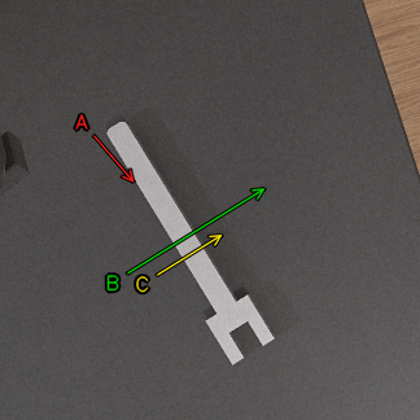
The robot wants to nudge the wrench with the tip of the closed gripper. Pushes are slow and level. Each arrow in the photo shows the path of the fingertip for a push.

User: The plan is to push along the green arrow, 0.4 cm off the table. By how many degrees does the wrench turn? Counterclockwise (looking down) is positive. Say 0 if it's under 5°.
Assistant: -45
